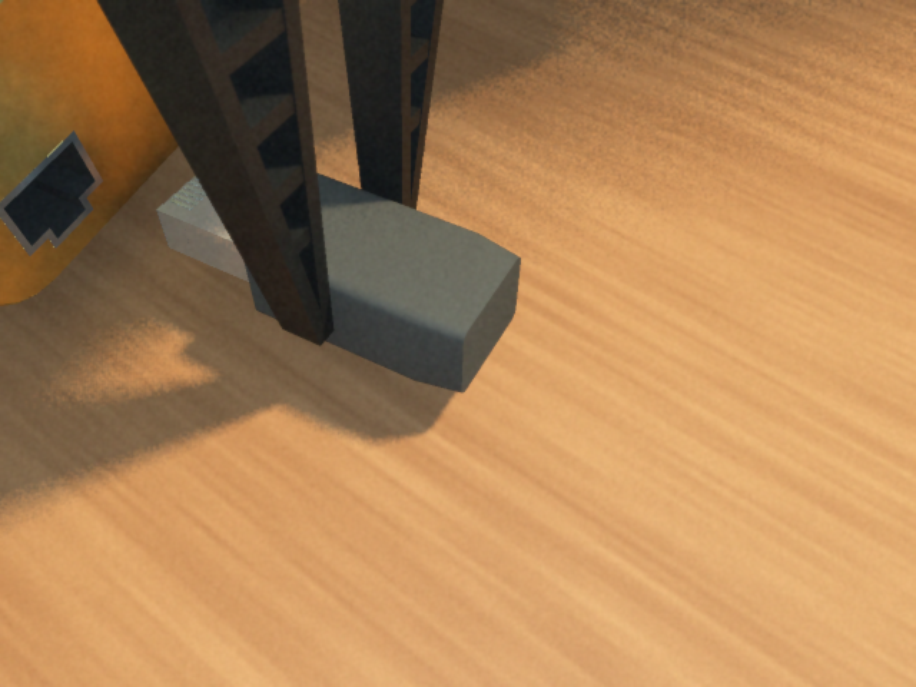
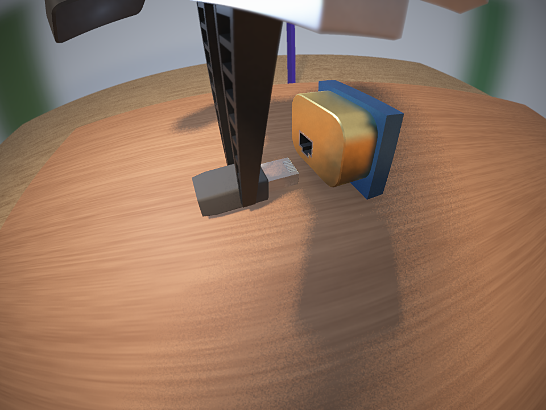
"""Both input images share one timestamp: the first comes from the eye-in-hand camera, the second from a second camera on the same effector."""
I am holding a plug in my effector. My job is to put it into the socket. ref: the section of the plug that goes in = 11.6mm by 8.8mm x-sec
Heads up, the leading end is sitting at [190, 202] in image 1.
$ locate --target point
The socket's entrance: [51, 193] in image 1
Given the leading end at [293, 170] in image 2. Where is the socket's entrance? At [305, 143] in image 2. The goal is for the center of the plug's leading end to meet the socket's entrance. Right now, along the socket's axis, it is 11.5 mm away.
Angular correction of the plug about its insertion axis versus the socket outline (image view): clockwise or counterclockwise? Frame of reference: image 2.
counterclockwise

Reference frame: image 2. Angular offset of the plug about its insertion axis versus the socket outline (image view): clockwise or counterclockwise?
clockwise

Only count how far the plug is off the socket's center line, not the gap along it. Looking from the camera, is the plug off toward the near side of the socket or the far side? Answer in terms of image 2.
Near side

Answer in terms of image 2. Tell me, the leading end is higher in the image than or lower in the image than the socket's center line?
Lower
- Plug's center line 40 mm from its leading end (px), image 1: [457, 311]
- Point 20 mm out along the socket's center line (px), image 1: [178, 248]
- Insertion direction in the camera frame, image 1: [-0.88, -0.37, 0.29]
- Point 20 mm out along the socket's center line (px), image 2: [267, 152]
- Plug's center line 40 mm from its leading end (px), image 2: [207, 194]
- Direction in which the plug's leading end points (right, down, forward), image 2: [0.93, -0.28, 0.24]
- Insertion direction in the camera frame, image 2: [0.93, -0.28, 0.24]
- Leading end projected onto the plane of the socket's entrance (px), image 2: [315, 164]
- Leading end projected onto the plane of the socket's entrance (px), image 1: [123, 174]
